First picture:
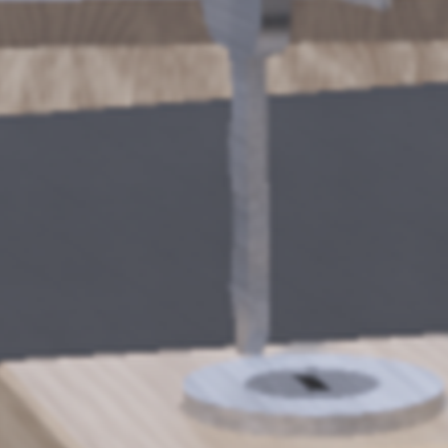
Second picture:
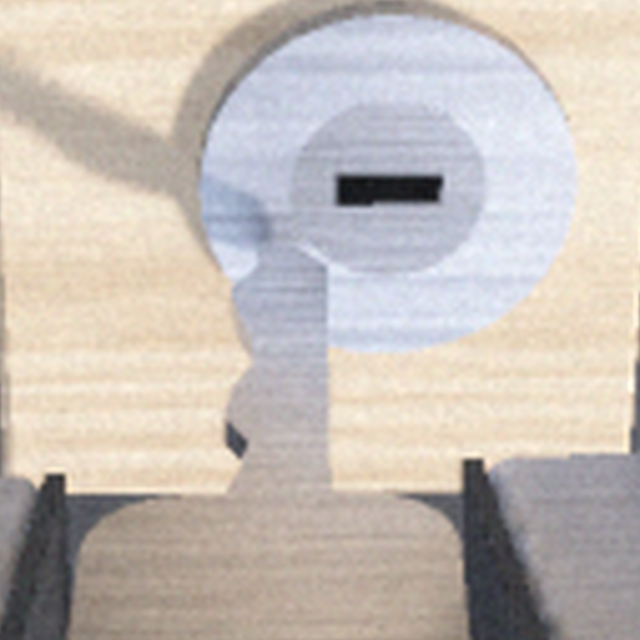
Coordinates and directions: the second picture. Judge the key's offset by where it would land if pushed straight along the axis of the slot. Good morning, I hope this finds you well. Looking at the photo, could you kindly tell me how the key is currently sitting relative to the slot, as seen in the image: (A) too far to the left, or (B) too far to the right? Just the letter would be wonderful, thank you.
A
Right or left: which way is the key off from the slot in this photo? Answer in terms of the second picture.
It's off to the left.
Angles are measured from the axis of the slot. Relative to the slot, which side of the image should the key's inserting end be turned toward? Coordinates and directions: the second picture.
Left
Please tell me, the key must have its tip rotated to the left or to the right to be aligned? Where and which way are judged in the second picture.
To the left.
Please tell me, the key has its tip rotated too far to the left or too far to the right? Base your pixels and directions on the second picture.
Too far to the right.
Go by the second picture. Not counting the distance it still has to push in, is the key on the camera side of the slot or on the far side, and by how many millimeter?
On the far side, 3.4 mm.
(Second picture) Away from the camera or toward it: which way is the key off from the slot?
away
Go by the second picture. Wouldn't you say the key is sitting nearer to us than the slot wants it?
No
